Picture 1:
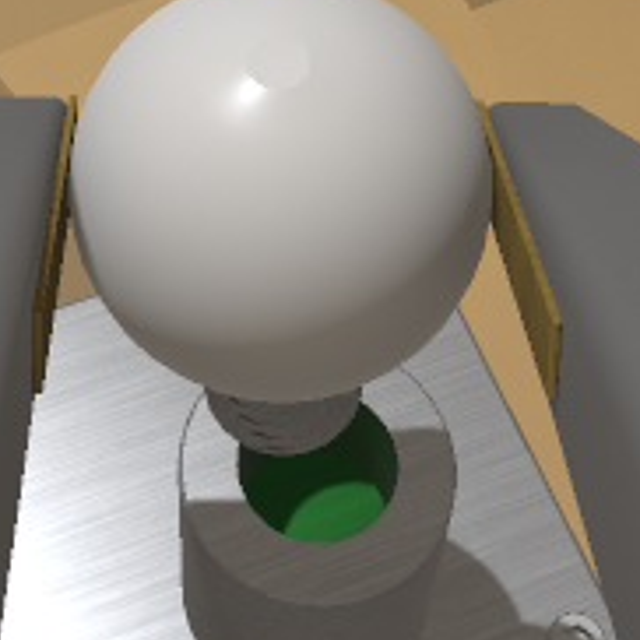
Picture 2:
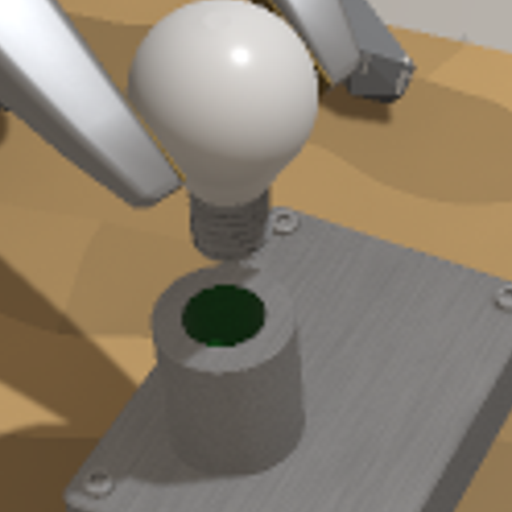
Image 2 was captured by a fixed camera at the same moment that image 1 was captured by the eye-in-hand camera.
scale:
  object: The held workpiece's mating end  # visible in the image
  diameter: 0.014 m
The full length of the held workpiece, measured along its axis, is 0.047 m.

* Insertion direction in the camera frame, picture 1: [0.00, 0.66, 0.75]
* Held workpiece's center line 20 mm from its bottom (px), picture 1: (281, 264)
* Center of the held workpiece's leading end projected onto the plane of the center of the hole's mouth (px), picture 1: (278, 464)
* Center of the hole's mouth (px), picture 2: (223, 315)
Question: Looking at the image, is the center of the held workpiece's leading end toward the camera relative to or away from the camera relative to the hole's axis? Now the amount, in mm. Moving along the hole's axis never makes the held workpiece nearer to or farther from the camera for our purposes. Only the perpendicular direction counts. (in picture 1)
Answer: 0.5 mm toward
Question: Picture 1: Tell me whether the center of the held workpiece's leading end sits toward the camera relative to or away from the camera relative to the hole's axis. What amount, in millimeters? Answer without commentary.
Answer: 0.5 mm toward
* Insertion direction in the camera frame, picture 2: [0.00, 0.68, 0.73]
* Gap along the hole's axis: 16.9 mm
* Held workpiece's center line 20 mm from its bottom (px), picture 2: (226, 149)
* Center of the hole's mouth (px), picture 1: (317, 463)
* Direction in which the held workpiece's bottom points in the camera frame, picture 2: [-0.03, 0.70, 0.71]
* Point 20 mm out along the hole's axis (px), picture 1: (327, 362)
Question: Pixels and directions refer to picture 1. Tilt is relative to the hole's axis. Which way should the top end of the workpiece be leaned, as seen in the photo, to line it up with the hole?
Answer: Right
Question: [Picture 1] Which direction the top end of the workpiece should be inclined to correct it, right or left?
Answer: It should be inclined to the right.
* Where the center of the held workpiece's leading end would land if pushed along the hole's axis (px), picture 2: (238, 304)
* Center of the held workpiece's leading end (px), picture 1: (283, 381)
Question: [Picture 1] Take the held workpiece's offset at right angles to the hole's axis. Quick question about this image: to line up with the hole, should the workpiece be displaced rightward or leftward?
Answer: It should be displaced rightward.
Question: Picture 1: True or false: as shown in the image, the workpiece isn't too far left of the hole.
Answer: False
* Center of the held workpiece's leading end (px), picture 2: (232, 237)
